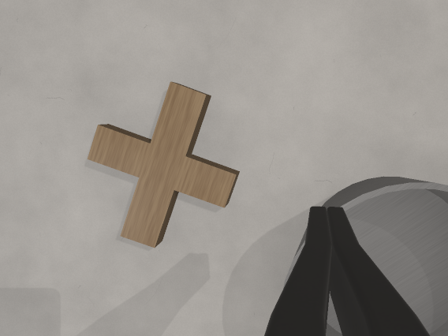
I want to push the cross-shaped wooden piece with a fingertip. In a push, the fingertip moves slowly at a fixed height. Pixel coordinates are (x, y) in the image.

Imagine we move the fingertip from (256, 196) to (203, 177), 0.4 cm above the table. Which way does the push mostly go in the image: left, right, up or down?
left

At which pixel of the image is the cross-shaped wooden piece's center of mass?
(166, 165)

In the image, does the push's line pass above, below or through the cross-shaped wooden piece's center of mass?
Through it

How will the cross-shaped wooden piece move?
It slides along with almost no turn.
